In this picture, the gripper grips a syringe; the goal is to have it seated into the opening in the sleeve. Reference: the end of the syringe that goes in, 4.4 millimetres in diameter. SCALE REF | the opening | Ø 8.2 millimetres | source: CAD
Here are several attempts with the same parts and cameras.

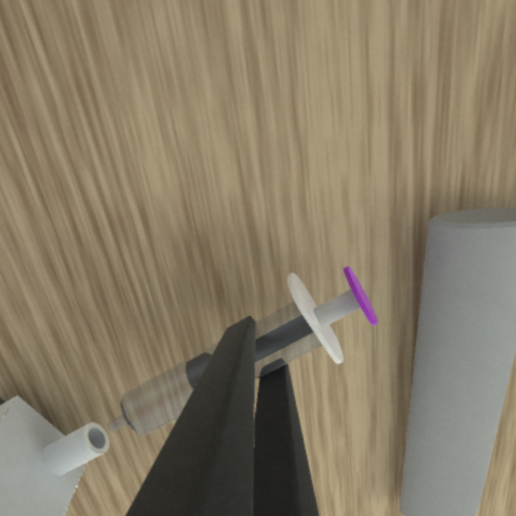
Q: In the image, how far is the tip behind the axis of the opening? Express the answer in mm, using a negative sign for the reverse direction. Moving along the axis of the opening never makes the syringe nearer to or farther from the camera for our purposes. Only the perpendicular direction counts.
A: -5

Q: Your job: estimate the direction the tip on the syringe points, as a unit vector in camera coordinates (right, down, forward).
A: [-0.86, 0.44, 0.26]

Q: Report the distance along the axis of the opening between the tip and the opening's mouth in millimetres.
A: 11 mm

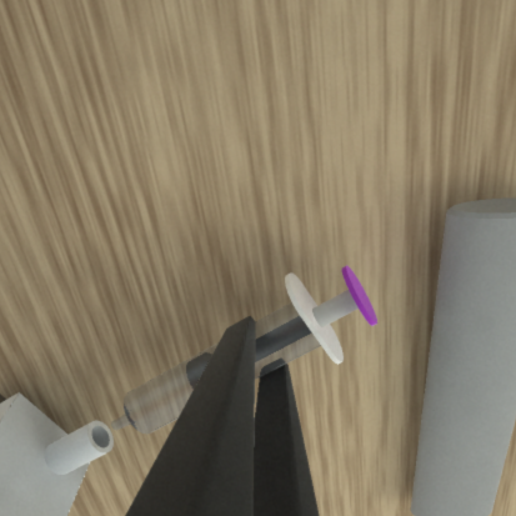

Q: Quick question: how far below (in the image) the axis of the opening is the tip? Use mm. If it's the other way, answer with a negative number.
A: -1

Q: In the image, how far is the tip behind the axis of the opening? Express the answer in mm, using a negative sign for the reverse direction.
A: 2

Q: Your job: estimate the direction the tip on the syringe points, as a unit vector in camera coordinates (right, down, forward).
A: [-0.84, 0.44, 0.30]

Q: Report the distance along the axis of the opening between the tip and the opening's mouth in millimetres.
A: 6 mm

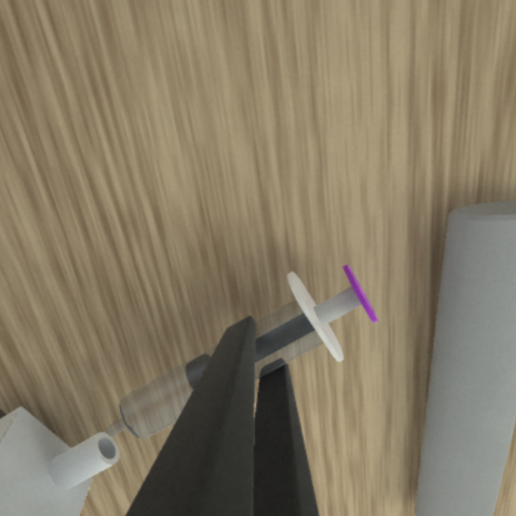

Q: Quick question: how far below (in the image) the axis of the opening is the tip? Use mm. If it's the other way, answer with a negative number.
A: -5

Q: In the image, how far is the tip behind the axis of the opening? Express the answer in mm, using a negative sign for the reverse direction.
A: -1

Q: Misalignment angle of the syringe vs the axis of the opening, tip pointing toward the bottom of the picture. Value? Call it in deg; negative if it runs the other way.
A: -1

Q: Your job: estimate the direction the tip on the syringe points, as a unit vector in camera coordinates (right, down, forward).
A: [-0.86, 0.47, 0.23]

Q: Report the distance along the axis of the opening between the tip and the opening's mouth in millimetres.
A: 4 mm
